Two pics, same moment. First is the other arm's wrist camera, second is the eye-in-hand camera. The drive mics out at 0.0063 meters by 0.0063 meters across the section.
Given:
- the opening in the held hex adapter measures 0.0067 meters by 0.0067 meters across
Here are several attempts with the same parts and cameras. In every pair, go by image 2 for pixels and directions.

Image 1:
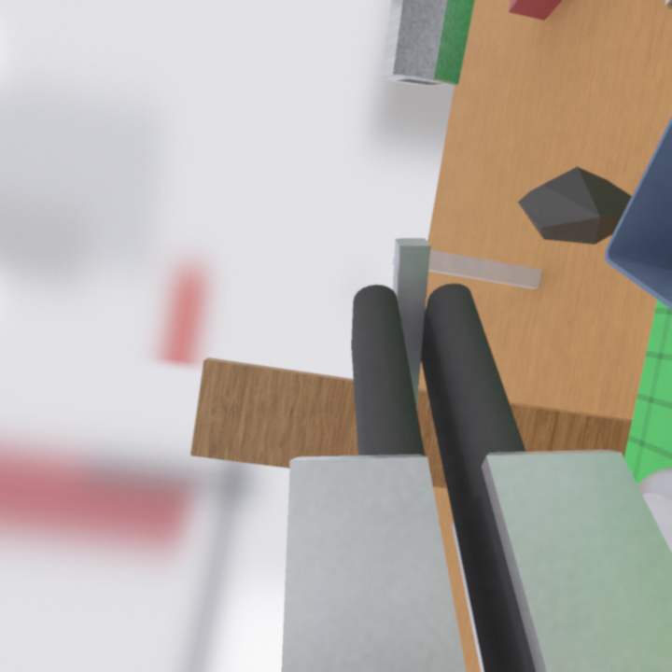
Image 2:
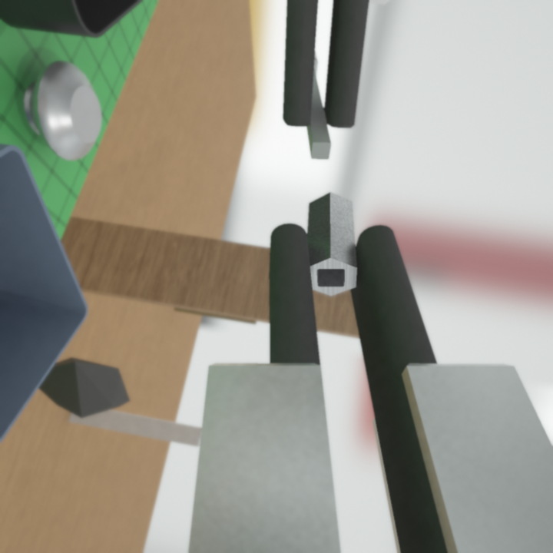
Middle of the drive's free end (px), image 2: (321, 151)

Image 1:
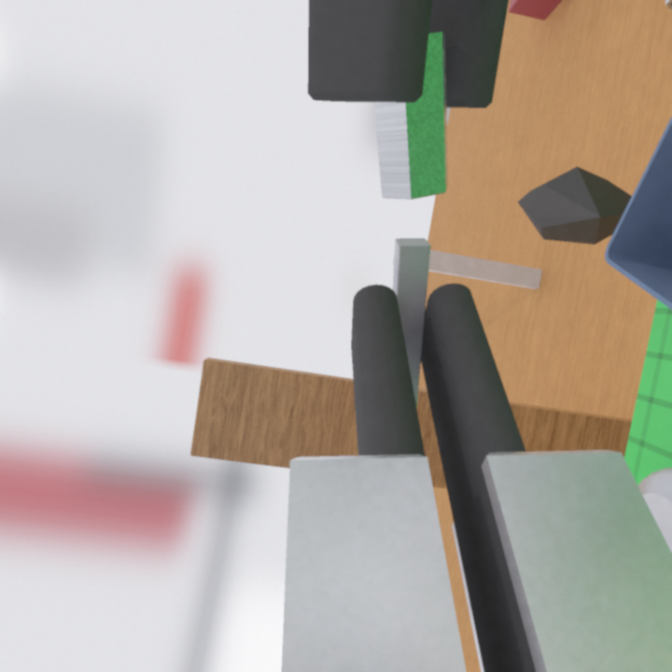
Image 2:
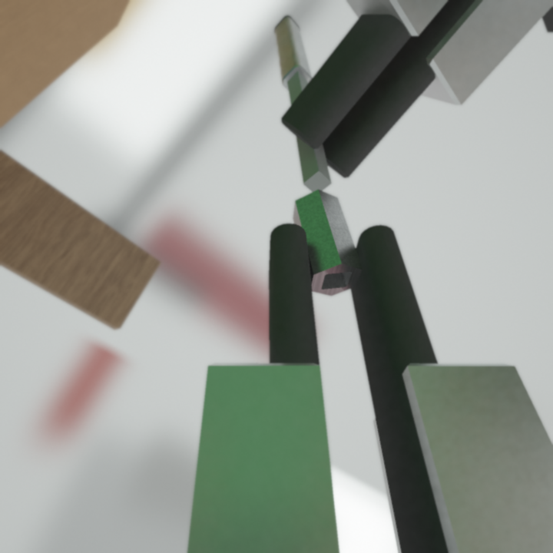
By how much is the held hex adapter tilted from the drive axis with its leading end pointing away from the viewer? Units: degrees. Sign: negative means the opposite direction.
-6
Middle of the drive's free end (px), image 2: (317, 183)

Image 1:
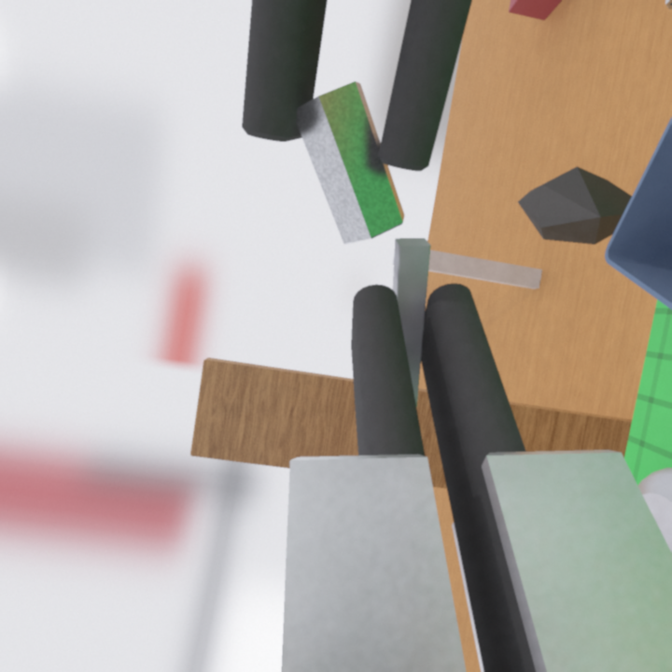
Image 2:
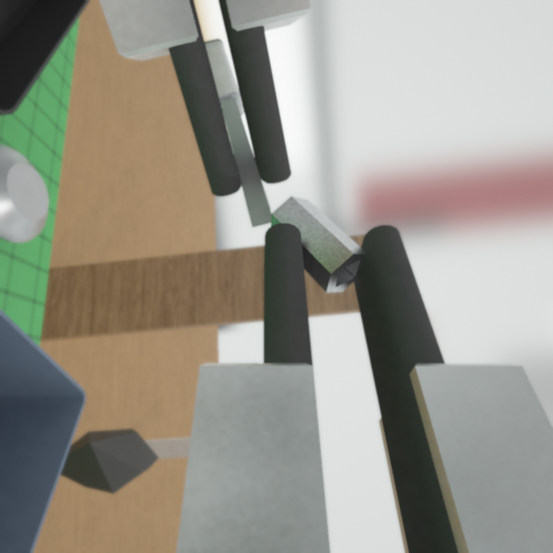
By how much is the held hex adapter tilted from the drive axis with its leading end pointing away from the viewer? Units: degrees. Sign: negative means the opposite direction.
-7
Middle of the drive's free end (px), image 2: (260, 217)

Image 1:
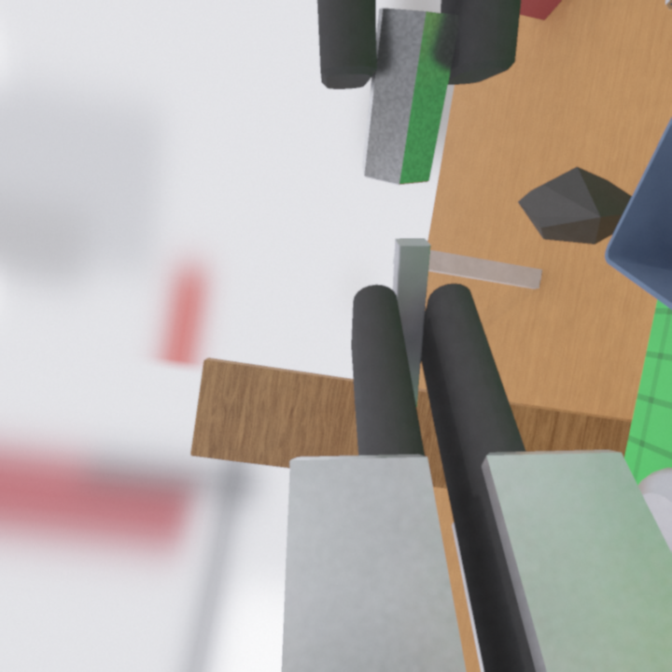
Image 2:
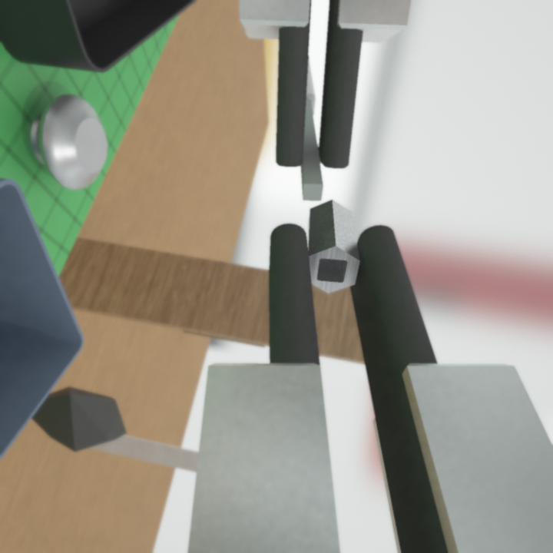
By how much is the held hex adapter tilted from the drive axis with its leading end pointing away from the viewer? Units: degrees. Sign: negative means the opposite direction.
+10
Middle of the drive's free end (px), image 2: (312, 192)

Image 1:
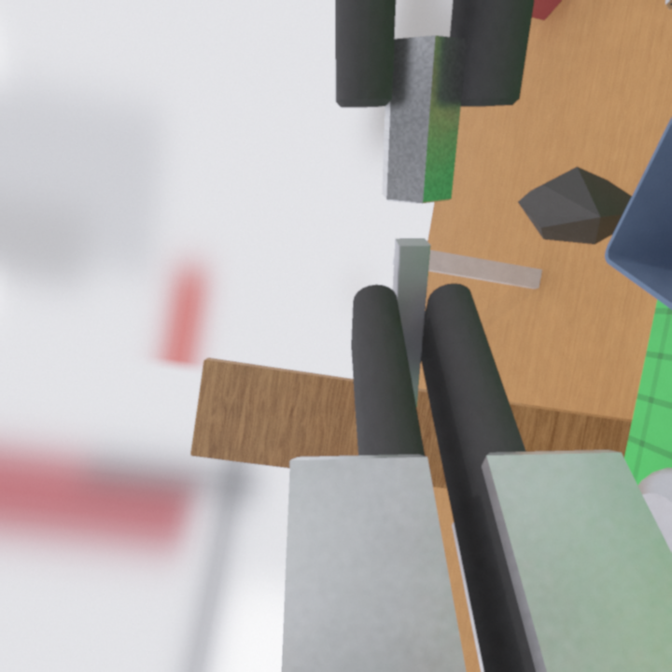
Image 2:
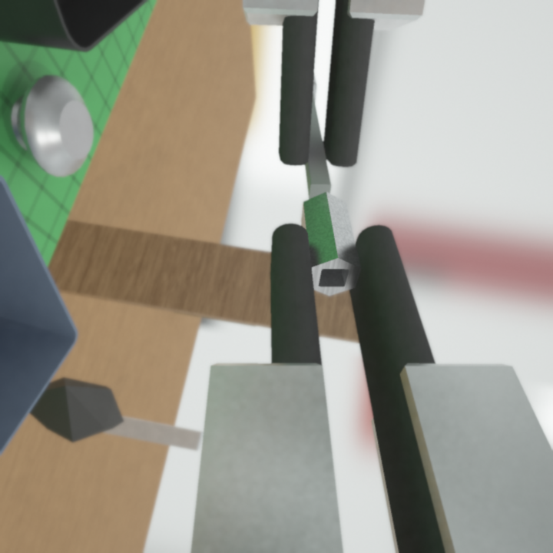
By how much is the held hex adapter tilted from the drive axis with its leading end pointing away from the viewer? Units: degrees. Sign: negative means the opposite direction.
0
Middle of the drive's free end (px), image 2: (320, 193)

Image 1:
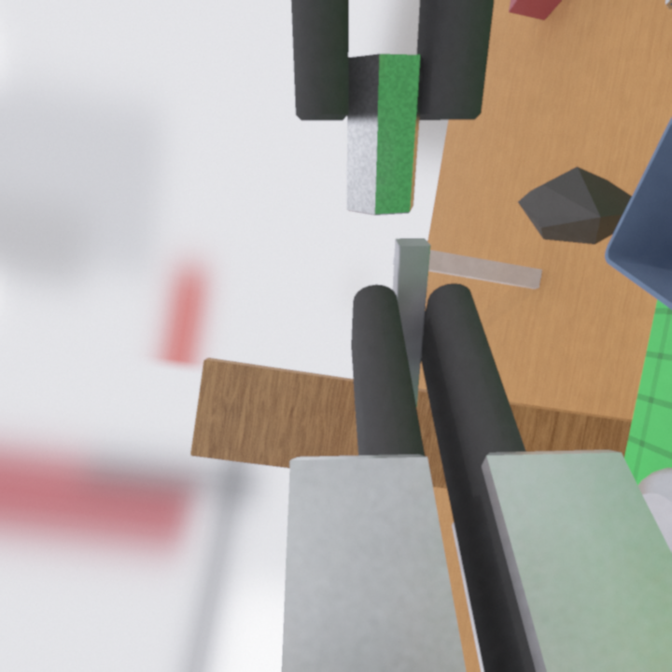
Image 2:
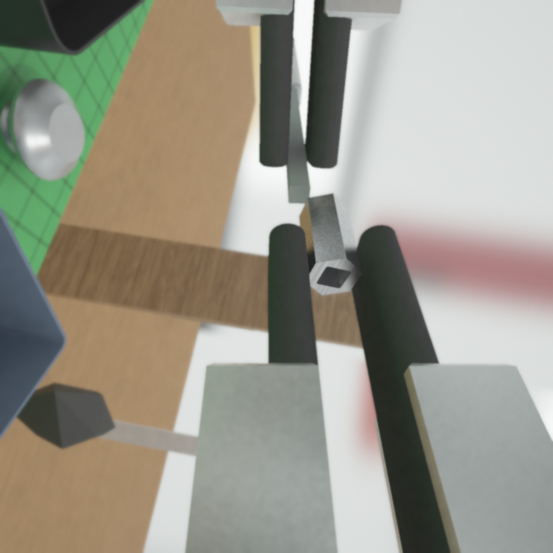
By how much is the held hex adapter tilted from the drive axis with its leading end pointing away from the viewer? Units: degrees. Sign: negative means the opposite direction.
0
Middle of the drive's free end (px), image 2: (299, 195)
